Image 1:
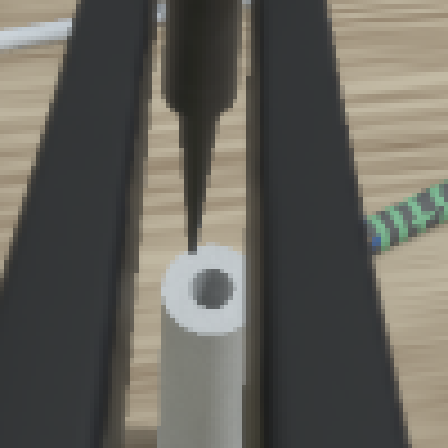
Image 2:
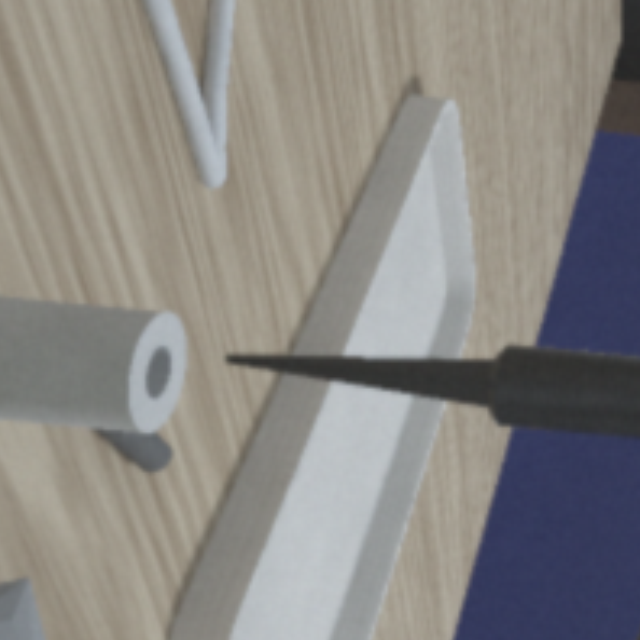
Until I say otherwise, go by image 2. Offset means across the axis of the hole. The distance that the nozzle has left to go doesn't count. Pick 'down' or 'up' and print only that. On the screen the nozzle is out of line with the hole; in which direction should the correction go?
down

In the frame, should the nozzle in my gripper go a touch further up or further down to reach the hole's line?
down

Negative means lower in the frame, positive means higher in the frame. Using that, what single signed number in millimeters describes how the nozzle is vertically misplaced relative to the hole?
+2.3 mm

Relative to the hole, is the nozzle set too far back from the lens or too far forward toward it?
Too far forward toward the lens, 2.0 mm.
